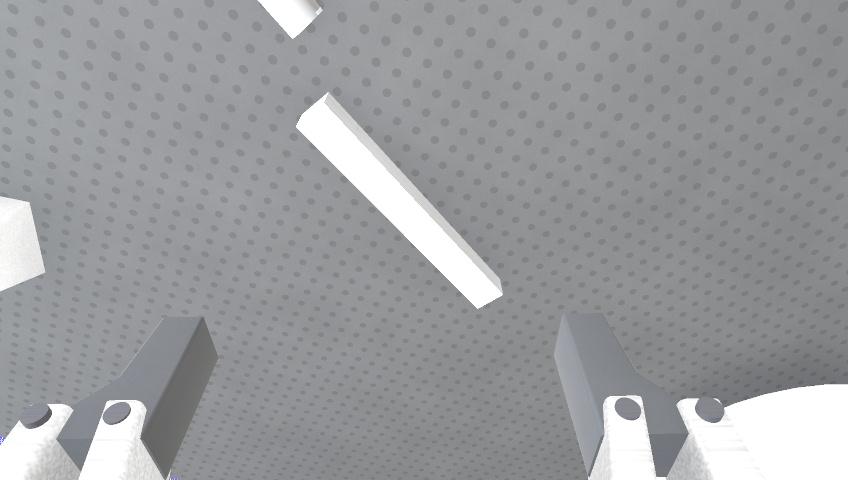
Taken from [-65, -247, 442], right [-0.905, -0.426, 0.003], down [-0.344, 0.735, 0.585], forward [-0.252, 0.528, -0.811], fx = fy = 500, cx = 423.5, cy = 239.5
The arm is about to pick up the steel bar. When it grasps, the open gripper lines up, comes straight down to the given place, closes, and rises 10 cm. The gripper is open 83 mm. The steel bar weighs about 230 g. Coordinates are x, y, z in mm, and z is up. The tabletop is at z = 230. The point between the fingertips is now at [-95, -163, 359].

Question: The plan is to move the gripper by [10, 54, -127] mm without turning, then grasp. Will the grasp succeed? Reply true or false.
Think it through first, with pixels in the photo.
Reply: Open fingertips: [256, 211] and [423, 209]
Their height above the table: 2 mm
Way in: a finger hits the steel bar at [442, 230].
Answer: false

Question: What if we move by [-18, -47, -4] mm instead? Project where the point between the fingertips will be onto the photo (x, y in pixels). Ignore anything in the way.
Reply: [554, 203]

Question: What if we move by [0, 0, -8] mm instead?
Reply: [386, 313]

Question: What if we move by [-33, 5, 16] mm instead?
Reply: [501, 442]

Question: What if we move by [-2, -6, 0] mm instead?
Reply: [400, 324]

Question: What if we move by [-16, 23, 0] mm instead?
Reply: [404, 408]

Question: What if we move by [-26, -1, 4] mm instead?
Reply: [481, 376]

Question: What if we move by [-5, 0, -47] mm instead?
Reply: [407, 232]

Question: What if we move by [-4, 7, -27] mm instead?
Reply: [394, 290]
